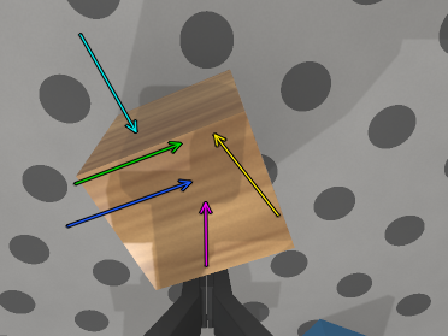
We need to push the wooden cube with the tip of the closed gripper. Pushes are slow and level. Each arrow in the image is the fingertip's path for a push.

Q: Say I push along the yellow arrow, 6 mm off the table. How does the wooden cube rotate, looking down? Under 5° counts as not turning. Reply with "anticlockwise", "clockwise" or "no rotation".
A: anticlockwise
